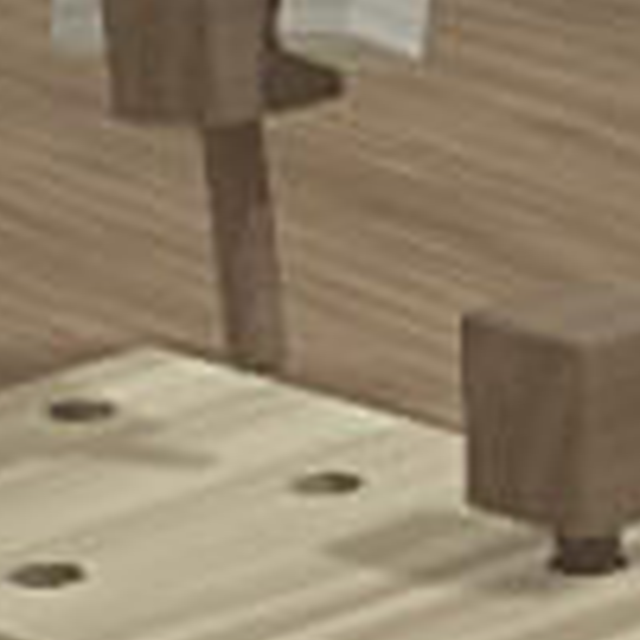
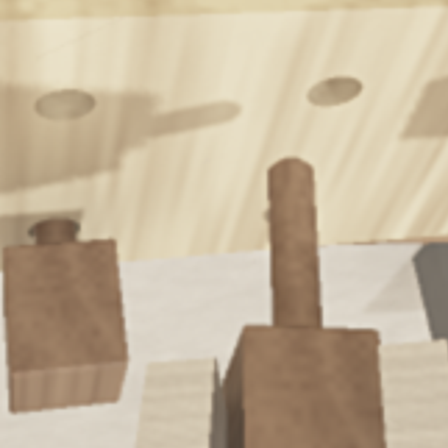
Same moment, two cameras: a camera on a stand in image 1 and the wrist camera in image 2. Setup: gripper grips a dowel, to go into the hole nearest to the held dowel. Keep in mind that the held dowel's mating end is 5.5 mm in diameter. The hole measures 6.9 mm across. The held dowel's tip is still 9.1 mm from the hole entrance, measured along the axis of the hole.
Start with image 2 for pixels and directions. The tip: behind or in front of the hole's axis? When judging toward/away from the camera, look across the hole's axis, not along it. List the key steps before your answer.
Image 2: tip at (290, 165), hole at (334, 91)
Image 1: tip at (259, 369), hole at (325, 484)
Let g be the gap along the axis, d the offset away from image 2's camera, and s the offset to the right in image 2
s ≈ -6.8 mm
In image 2 it looks 7.2 mm out along the axis: 0.87 g + 0.5 d + 0.01 s = 7.2
In image 1 it looks 10.0 mm out along the axis: 0.95 g - 0.27 d - 0.16 s = 10.0
Solving: g = 9.0 mm, d = -1.2 mm
Answer: in front
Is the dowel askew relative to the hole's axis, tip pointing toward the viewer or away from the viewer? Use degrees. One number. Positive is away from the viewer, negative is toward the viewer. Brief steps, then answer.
If it were straight, the dowel would be seen about 63° from end-on
It's seen about 60° from end-on
Its back end leans 63 - 60 = 3° toward the viewer, so its tip points away from the viewer
Answer: 3
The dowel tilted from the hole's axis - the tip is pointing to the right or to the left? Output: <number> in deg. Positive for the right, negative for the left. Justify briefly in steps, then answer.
Tip at (290, 165)
30 mm back along its center line: (301, 419)
If it were straight, that would be at (339, 420)
The difference has a component of 36.6 px to the left
At about 9.75 px/mm, that's 36.6 / 9.75 = 3.8 mm
Its back end leans asin(3.8 / 30) = 7° that way, so its tip points to the right
Answer: 7
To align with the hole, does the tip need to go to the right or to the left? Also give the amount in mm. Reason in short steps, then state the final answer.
Tip at (290, 165), hole at (334, 91)
Gap along the axis ≈ 9.1 mm
Pushed straight in, it lands at (277, 98)
Its miss has a component of 57.3 px to the left
Scale that way ≈ 8.38 px/mm
Offset = 57.3 / 8.38 = 6.8 mm
Answer: right, 6.8 mm
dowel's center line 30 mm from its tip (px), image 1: (220, 27)
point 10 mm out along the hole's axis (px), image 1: (321, 373)
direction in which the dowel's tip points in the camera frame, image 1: [0.11, 0.98, 0.18]
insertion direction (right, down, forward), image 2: [-0.18, -0.83, 0.52]
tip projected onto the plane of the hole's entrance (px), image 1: (263, 470)
